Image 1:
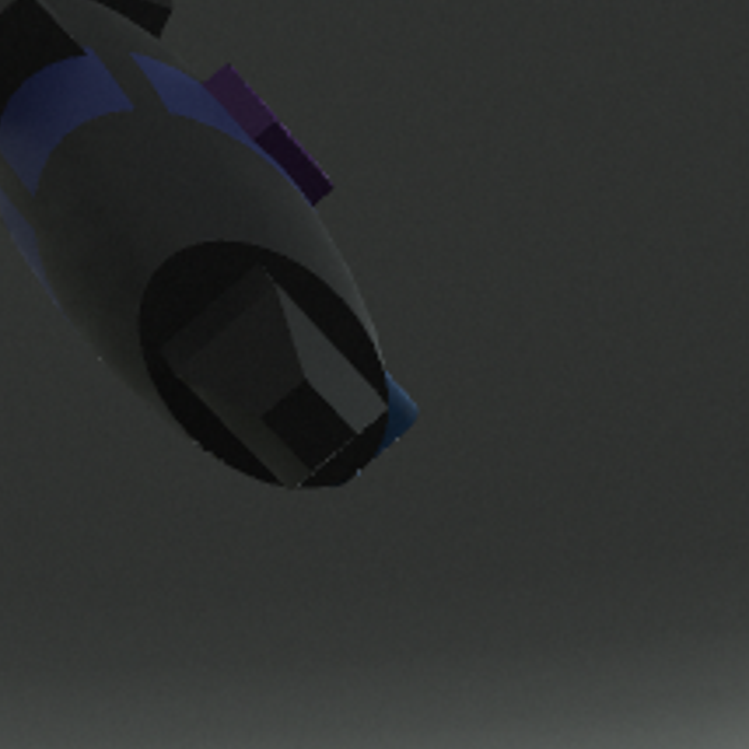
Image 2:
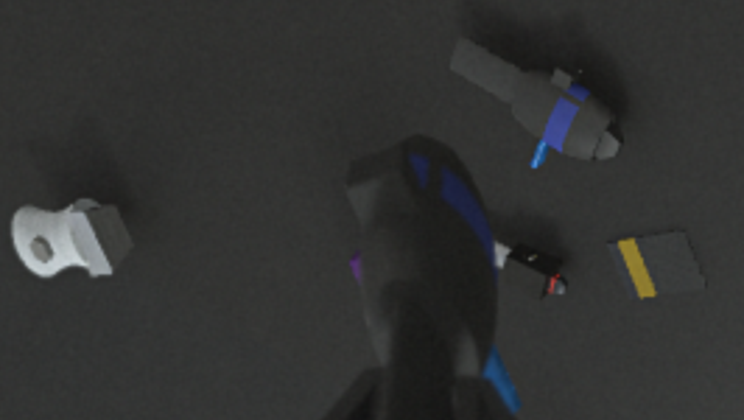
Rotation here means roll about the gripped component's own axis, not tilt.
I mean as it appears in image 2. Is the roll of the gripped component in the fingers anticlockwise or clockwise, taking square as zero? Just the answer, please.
anticlockwise

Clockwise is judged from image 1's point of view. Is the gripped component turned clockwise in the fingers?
yes

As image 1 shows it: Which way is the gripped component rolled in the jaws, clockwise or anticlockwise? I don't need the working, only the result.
clockwise

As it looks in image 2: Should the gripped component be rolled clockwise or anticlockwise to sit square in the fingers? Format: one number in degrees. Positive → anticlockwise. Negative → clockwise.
-25

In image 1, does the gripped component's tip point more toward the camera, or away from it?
toward
